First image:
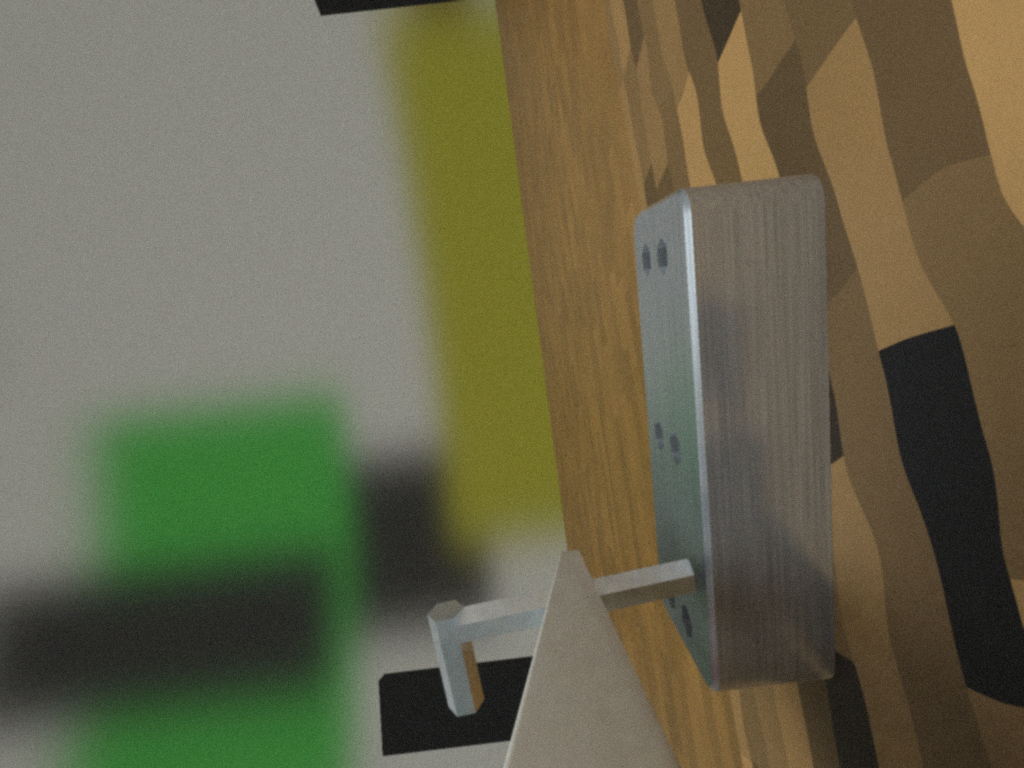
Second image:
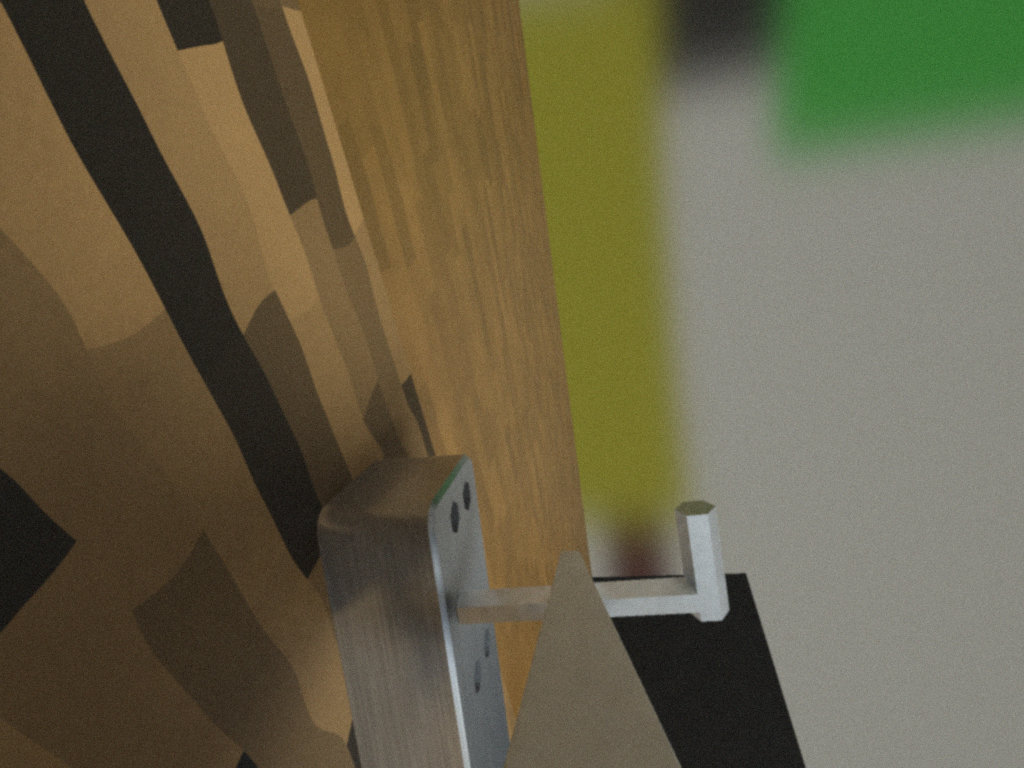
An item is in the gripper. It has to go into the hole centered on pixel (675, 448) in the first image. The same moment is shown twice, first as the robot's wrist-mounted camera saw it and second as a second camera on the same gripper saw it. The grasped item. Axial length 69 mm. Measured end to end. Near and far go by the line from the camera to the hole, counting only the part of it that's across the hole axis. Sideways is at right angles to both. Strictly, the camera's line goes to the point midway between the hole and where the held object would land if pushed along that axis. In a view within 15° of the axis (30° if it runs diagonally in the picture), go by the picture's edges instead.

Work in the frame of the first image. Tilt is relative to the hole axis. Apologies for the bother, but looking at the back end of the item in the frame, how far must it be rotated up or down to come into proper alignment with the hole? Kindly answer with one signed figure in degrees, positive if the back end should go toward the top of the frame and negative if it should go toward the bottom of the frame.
+4.9°
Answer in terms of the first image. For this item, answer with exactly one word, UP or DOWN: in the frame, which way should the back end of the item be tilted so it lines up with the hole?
UP
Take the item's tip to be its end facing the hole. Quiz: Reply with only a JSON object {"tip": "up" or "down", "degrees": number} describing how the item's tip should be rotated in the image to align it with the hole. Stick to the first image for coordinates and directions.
{"tip": "down", "degrees": 4.9}
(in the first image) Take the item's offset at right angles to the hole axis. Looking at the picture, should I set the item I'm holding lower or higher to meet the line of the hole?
higher
